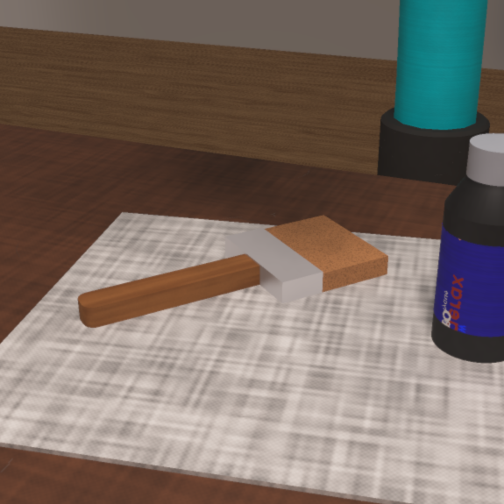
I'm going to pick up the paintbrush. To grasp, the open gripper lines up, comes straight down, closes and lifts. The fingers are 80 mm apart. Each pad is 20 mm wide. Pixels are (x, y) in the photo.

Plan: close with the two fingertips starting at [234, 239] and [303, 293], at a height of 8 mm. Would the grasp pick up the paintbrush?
Yes
